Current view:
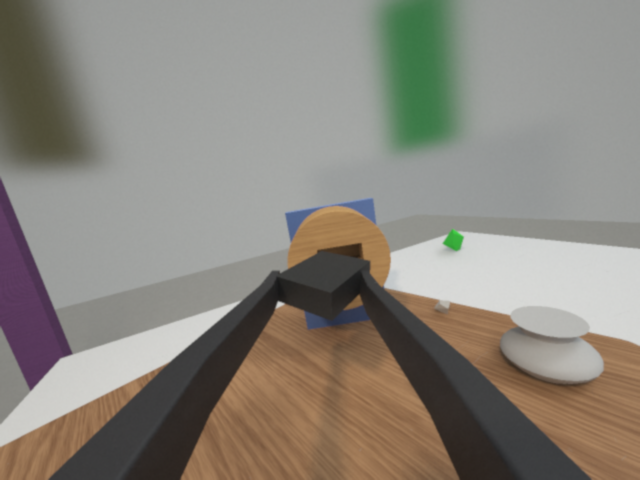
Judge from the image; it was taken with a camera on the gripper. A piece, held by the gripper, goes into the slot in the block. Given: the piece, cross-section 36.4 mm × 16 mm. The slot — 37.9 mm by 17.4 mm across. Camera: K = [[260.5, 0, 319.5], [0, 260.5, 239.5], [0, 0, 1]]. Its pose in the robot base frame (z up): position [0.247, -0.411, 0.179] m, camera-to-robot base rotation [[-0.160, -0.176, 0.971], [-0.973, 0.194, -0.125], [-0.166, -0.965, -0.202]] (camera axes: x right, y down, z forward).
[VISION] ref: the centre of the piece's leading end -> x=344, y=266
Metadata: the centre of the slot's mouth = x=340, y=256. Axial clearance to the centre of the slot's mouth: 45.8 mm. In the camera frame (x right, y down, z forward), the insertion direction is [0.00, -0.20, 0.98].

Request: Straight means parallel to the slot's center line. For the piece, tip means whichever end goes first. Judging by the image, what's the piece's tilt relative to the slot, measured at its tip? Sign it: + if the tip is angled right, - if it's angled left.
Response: 34°
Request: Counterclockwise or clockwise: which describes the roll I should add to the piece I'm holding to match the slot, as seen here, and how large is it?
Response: Counterclockwise, 10°.
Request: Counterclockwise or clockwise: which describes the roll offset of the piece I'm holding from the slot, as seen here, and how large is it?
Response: Clockwise, 10°.
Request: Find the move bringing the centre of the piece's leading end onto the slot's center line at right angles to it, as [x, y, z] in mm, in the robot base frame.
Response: [0.0, -0.1, -5.5]
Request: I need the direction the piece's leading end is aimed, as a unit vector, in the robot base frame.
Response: [0.72, -0.69, 0.01]
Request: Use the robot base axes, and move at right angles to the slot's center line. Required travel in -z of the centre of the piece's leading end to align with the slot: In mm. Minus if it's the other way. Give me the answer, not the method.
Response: 5.5
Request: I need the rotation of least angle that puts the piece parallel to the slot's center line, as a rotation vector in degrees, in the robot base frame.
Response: [0, 0, 35]
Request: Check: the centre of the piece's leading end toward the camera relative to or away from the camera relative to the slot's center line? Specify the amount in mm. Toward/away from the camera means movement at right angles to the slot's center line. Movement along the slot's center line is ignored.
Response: toward, 5.5 mm
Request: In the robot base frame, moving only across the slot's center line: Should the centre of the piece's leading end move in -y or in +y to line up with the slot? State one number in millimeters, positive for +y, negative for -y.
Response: -0.1
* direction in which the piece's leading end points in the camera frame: [0.56, -0.27, 0.79]
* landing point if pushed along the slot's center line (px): x=339, y=249
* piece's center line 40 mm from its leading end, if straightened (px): x=351, y=290
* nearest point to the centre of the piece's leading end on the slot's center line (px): x=345, y=274
